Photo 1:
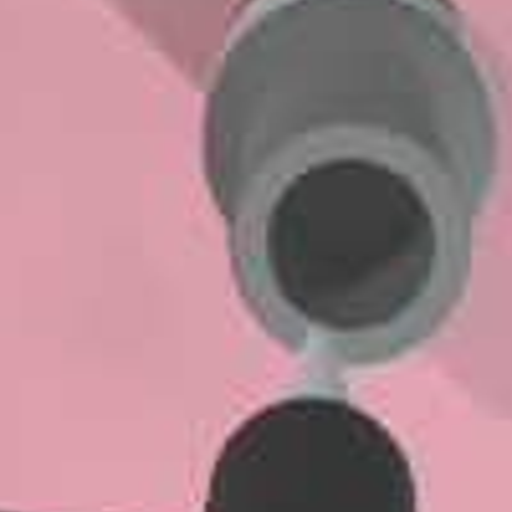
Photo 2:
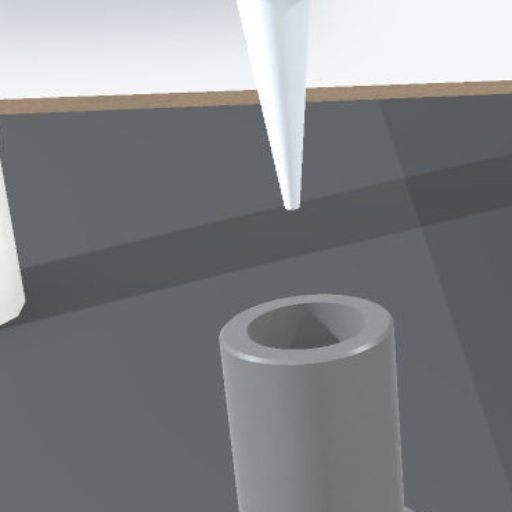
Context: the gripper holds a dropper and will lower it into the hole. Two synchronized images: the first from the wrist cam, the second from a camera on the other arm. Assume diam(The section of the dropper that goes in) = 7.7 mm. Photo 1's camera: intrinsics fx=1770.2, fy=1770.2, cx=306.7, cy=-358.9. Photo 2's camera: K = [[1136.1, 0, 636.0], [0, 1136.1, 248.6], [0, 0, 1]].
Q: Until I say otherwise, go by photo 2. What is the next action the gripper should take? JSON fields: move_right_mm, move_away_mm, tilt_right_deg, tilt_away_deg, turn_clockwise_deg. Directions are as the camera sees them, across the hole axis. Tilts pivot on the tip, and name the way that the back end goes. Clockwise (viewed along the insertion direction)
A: {"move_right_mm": 0.5, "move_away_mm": -3.5, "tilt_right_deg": 0, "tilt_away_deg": 0, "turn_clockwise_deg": 0}
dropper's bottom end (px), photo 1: (318, 339)
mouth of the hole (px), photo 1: (350, 244)
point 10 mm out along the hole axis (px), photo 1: (351, 286)
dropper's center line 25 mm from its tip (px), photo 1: (311, 501)
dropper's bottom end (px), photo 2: (292, 207)
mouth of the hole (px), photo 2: (307, 324)
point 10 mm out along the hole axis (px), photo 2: (300, 239)
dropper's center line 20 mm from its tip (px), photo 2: (276, 23)
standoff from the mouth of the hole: 12.6 mm
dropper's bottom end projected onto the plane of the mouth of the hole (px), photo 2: (301, 313)
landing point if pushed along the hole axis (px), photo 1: (320, 280)
